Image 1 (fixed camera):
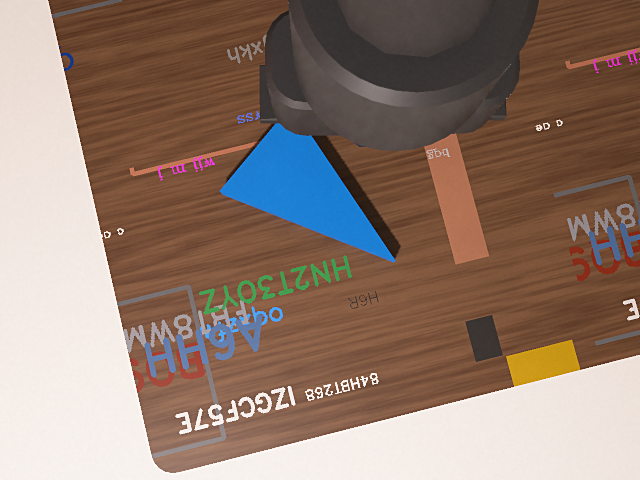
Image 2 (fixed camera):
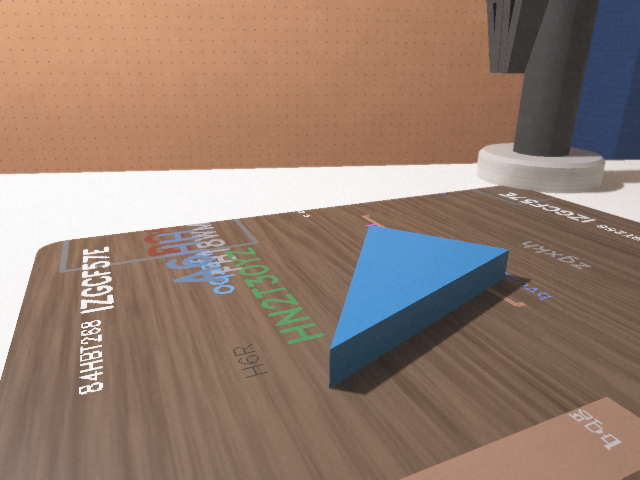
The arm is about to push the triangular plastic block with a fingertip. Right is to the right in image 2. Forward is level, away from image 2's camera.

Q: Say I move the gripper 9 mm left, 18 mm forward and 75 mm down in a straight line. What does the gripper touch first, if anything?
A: The triangular plastic block
